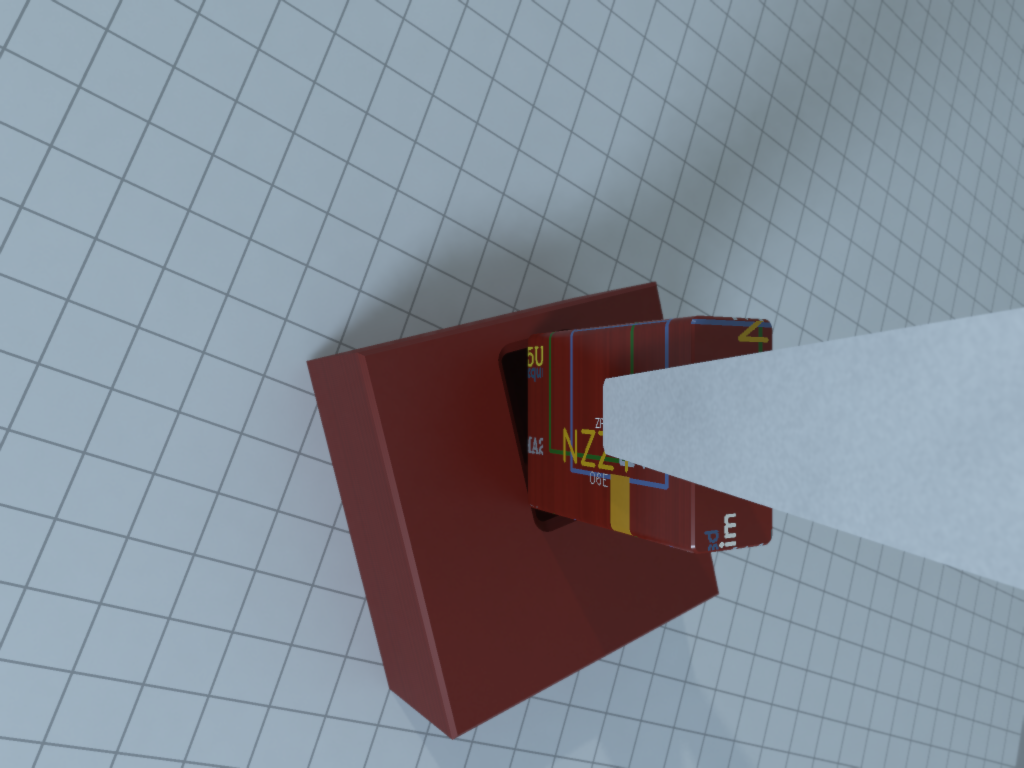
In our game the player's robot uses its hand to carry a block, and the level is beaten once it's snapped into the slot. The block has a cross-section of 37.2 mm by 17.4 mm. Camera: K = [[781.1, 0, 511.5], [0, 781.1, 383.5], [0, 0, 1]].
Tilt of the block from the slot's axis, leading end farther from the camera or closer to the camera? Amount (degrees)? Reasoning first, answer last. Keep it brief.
If it were straight, the block would be seen about 35° from end-on
It's seen about 32° from end-on
Its tail end leans 35 - 32 = 3° closer to the camera, so its leading end points farther from the camera
=> farther, 3°

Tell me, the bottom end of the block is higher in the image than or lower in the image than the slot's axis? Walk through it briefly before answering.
Leading end at [561, 420], slot at [557, 429]
Gap along the axis ≈ 1.0 mm
Pushed straight in, it lands at [559, 420]
Its miss has a component of 9.2 px up in the image
Scale that way ≈ 4.56 px/mm
Offset = 9.2 / 4.56 = 2.0 mm
=> higher

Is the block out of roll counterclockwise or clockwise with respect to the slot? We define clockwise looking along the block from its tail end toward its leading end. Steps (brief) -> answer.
Across its leading end, its midline runs from [561, 503] to [561, 337]
Matched to the slot, that would run from [578, 499] to [544, 339]
So it's rolled about 14° clockwise
=> clockwise

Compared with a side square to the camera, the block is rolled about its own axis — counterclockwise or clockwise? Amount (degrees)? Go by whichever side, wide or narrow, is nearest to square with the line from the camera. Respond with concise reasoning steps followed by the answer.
Across its leading end, its midline runs from [561, 503] to [561, 337]
Square to the camera, that would run from [555, 503] to [567, 337]
So it's rolled about 5° counterclockwise
=> counterclockwise, 5°
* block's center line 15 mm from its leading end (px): [600, 423]
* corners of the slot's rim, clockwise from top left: [504, 354], [572, 336], [607, 498], [543, 525]
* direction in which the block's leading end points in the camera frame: [-0.47, 0.00, 0.88]
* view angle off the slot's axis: 35°
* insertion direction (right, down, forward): [-0.52, 0.02, 0.86]
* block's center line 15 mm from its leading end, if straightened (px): [604, 421]
